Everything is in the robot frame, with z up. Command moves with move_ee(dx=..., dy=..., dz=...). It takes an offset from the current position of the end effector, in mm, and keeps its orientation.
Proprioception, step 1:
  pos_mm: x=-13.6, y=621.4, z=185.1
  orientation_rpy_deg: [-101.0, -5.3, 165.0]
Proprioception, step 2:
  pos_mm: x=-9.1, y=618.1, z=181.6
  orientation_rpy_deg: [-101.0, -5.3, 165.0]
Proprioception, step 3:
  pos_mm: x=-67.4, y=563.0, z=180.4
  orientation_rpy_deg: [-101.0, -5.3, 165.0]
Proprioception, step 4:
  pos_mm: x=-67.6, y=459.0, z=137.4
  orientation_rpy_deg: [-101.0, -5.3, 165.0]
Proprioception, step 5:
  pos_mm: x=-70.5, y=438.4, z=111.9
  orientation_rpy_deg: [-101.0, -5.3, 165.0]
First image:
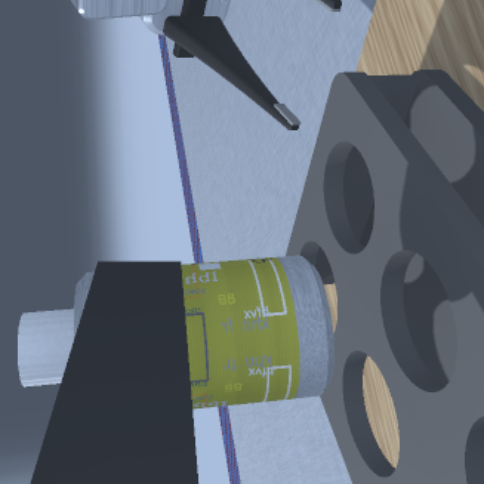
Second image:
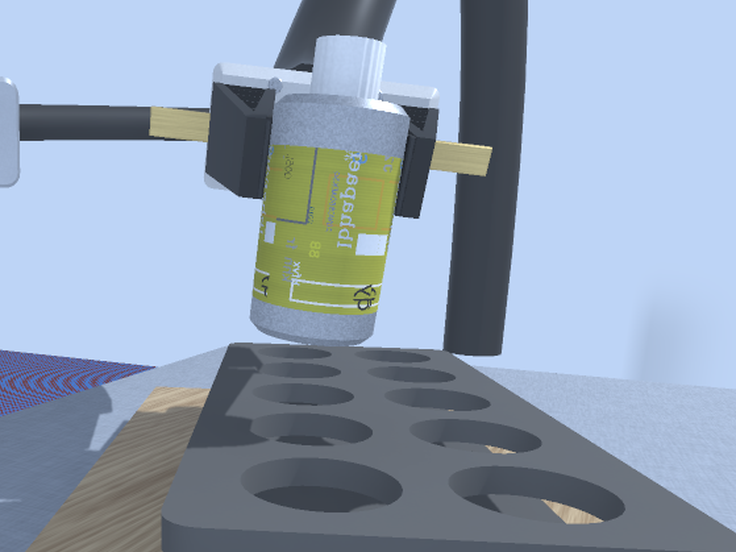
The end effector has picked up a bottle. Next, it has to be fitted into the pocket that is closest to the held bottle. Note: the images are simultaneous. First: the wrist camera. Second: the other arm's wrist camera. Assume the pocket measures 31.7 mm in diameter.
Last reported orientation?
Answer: [-101.0, -5.3, 165.0]
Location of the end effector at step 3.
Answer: x=-67.4, y=563.0, z=180.4
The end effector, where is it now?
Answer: x=-70.5, y=438.4, z=111.9
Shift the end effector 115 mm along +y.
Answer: move_ee(dx=0.0, dy=115.0, dz=0.0)
